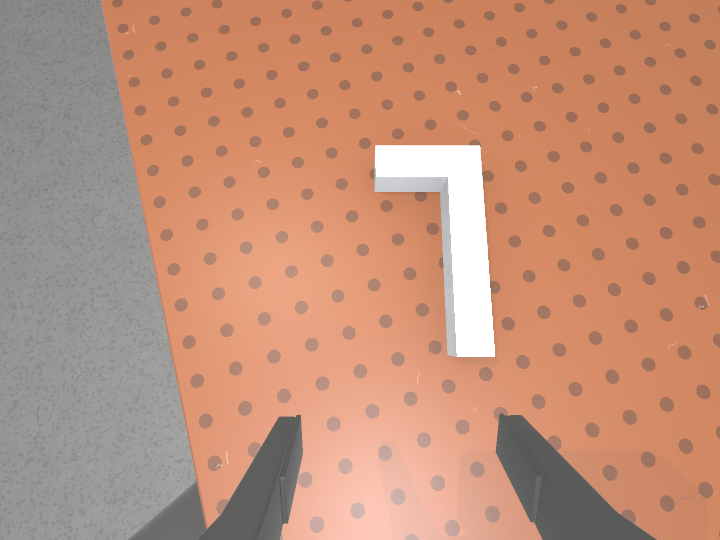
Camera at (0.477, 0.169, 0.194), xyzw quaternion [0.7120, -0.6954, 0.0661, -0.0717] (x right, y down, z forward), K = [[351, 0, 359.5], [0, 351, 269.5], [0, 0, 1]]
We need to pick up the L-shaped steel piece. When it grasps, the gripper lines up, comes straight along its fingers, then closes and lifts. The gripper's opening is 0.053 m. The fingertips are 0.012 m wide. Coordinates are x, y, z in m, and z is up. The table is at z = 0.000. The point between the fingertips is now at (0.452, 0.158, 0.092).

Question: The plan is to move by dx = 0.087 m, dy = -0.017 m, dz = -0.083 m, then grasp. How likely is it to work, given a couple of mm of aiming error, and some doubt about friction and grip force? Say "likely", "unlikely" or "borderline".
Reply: unlikely

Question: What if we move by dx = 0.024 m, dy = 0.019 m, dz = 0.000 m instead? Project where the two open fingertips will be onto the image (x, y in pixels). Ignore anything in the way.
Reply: (240, 341) and (426, 339)

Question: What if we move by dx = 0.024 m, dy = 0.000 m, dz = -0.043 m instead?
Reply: (323, 342) and (453, 341)

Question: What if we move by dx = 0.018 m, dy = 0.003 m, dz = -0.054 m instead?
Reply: (319, 355) and (441, 354)

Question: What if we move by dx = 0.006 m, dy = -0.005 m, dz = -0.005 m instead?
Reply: (323, 406) and (506, 404)
